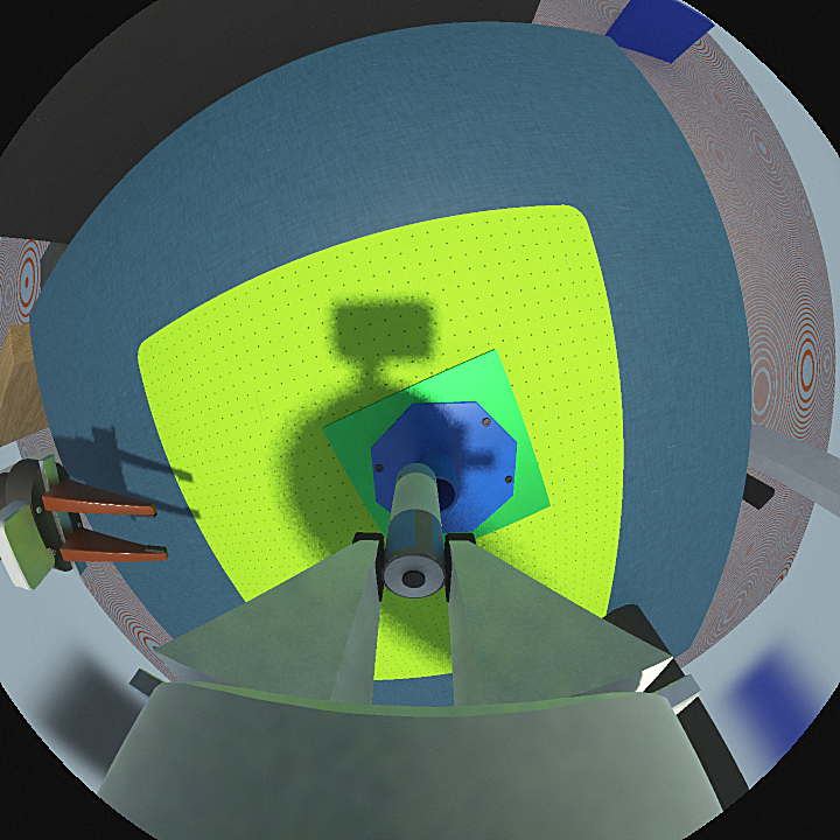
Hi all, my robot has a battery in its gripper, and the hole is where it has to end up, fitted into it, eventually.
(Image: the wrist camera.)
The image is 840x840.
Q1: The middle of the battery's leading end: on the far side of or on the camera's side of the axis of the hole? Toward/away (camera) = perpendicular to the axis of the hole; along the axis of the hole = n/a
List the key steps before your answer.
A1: Tip at (416, 481), hole at (436, 495)
Gap along the axis ≈ 6.9 mm
Pushed straight in, it lands at (416, 474)
Its miss has a component of 21.6 px towards the camera
Scale that way ≈ 1.81 px/mm
Offset = 21.6 / 1.81 = 11.9 mm
Final answer: Camera's side
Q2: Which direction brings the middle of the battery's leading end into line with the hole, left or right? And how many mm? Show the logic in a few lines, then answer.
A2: Tip at (416, 481), hole at (436, 495)
Gap along the axis ≈ 6.9 mm
Pushed straight in, it lands at (416, 474)
Its miss has a component of 18.9 px left
Scale that way ≈ 2.04 px/mm
Offset = 18.9 / 2.04 = 9.3 mm
Final answer: Right, 9.3 mm
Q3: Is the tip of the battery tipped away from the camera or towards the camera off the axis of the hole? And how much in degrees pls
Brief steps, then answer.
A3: Tip at (416, 481)
50 mm back along its center line: (414, 546)
If it were straight, that would be at (414, 548)
The difference has a component of 1.8 px towards the camera
At about 2.42 px/mm, that's 1.8 / 2.42 = 0.7 mm
Its rear end leans asin(0.7 / 50) = 1° that way, so its tip points away from the camera
Final answer: Away, 1°
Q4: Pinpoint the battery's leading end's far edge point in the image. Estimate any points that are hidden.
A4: (417, 498)
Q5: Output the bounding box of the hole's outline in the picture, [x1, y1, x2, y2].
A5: [417, 478, 455, 511]
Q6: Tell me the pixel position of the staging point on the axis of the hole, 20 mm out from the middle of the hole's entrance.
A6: (438, 516)
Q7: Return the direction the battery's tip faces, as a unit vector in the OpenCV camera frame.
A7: [0.00, -0.24, 0.97]
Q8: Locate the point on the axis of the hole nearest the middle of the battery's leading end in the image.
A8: (437, 502)
